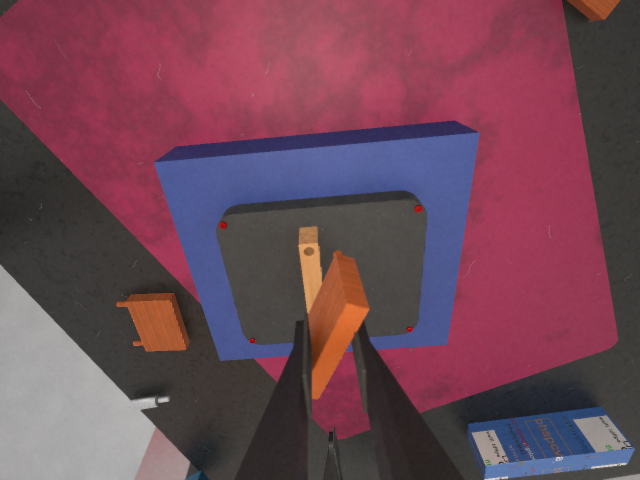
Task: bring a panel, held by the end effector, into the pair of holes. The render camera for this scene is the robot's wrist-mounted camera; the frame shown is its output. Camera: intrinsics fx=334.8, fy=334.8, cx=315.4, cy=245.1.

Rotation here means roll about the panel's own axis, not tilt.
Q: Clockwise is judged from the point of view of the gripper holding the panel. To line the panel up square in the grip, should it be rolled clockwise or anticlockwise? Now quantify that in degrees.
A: anticlockwise, 25°
